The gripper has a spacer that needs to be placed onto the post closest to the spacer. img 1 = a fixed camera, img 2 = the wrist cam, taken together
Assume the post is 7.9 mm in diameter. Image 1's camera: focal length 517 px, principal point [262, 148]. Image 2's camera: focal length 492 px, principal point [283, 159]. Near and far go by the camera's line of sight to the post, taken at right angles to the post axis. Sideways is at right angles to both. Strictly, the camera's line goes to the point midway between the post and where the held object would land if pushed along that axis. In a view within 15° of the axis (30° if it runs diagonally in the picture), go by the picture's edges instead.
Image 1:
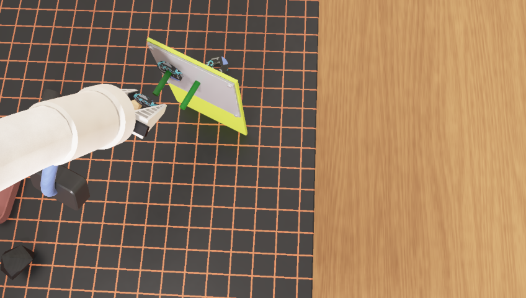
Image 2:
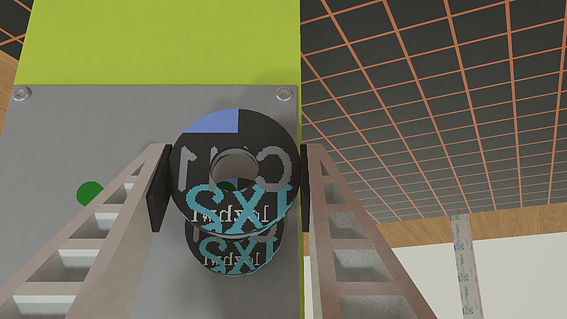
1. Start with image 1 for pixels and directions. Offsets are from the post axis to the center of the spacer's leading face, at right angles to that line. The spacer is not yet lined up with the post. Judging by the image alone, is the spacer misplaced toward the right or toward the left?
Toward the left

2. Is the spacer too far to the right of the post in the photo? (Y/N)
N

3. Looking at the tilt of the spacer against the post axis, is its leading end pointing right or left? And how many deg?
right, 0.4°

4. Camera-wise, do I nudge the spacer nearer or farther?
nearer
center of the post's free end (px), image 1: [155, 94]
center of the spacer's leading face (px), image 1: [147, 100]
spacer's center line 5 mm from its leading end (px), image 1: [145, 104]
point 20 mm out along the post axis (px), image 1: [146, 107]
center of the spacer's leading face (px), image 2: [235, 175]
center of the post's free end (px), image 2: [223, 193]
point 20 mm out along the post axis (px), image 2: [215, 169]
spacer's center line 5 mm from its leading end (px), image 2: [234, 168]
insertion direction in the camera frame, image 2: [0.00, 0.39, 0.92]
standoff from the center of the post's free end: 11 mm
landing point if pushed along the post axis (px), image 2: [239, 188]
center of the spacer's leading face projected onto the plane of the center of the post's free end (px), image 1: [152, 93]

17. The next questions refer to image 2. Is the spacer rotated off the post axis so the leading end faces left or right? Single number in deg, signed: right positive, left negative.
-0.1
